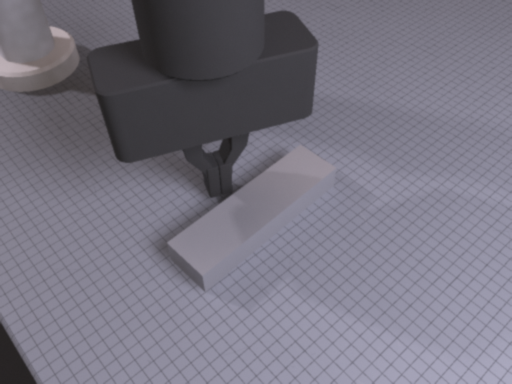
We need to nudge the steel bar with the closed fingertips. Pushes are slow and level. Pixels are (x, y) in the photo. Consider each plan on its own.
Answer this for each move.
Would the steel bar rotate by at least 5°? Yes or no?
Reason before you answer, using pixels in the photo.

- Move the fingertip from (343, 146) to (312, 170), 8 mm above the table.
Center of mass: (257, 212)
The line of the push goes through the center of mass.
That leaves almost no lever to turn it.
Answer: No

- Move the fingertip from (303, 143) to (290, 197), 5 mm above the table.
Center of mass: (257, 212)
Looking along the push, its line passes 21 mm left of the center of mass.
Pushing on the left turns it clockwise.
Answer: Yes
